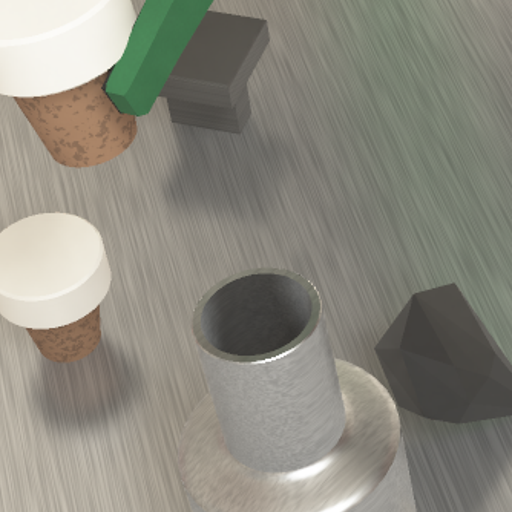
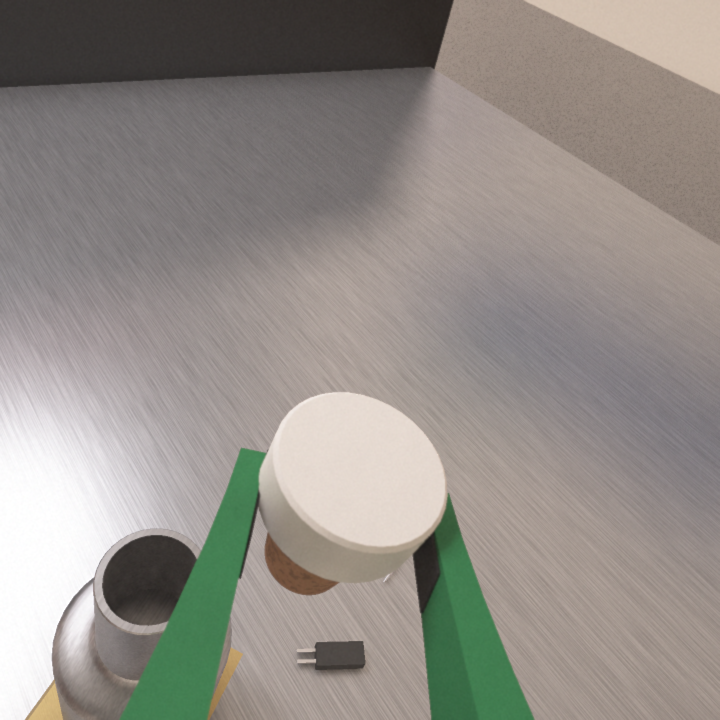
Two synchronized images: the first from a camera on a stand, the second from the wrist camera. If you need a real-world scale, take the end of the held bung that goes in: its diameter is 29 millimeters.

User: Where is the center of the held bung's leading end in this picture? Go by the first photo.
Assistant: (93, 138)

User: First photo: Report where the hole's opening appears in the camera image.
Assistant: (256, 313)

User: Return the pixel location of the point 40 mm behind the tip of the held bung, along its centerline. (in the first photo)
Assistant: (41, 8)

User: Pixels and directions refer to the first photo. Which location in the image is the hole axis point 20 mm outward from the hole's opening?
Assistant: (242, 259)

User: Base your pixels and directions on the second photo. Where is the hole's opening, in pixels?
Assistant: (152, 577)

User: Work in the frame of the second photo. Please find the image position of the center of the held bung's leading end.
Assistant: (305, 553)

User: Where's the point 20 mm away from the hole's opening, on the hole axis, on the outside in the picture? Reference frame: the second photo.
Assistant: (155, 549)

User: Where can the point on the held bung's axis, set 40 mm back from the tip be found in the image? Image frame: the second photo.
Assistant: (357, 474)

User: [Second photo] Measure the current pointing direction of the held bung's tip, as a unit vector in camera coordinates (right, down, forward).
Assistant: [-0.35, 0.65, 0.67]

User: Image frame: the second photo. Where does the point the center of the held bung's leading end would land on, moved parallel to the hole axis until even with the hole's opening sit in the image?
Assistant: (273, 618)

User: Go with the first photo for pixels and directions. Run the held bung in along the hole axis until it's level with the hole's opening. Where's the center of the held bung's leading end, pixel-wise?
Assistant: (135, 267)

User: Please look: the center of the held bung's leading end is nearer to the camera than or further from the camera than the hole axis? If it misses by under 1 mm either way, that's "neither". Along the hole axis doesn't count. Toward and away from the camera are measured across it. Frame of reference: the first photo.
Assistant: Further

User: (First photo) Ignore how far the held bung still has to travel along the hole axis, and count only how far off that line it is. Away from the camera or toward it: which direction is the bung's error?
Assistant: Away from the camera.

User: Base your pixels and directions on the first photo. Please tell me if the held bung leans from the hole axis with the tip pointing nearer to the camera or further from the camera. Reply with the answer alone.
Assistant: Nearer

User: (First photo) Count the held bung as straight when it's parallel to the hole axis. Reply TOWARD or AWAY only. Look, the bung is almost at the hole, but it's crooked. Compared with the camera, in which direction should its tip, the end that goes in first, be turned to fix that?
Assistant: AWAY

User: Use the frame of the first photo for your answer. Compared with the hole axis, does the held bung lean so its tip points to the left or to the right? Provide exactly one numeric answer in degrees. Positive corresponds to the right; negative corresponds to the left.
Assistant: 3

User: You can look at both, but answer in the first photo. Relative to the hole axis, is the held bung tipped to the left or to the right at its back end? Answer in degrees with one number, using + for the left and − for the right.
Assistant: 3
